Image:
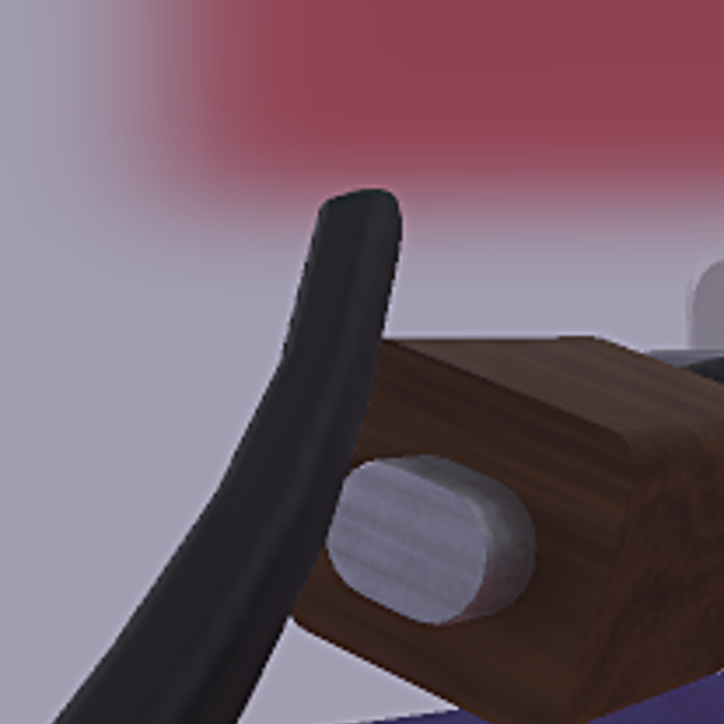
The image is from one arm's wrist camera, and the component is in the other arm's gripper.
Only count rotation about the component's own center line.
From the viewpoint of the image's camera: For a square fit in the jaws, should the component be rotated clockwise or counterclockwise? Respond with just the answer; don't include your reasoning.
counterclockwise

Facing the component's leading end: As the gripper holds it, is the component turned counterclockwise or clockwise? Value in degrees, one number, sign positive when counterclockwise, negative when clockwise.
-18.7

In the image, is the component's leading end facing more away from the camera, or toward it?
toward
